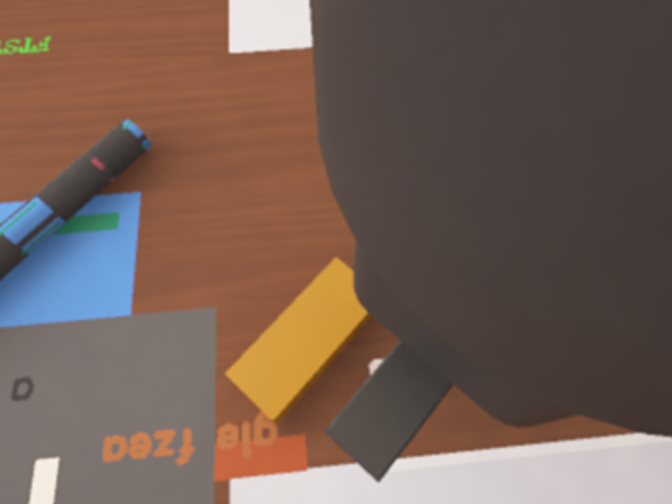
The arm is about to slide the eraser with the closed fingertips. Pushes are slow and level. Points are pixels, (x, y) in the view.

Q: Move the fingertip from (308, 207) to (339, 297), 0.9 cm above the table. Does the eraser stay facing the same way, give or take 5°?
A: No.
